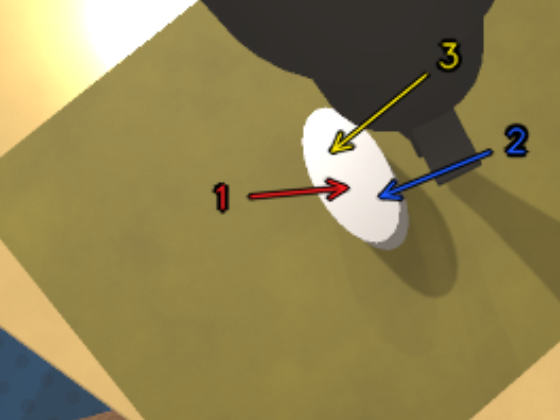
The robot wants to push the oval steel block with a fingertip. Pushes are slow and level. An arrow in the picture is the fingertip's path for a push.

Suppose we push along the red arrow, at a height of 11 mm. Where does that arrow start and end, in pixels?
From [250, 196] to [345, 187]

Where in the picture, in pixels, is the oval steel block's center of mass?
[358, 182]

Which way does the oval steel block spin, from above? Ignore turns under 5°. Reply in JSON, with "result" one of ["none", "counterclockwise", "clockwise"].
{"result": "none"}
